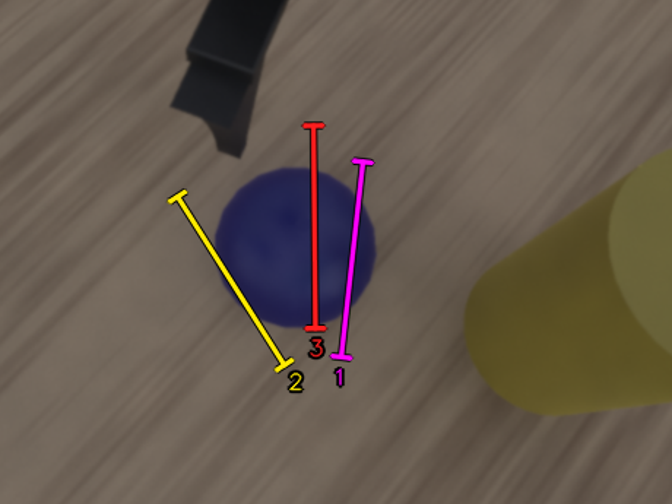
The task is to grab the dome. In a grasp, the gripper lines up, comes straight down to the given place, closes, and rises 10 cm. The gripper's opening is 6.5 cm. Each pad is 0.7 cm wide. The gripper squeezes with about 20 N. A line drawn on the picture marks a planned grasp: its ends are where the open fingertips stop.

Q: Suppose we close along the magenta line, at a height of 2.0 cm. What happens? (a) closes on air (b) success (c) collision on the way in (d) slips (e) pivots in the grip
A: d
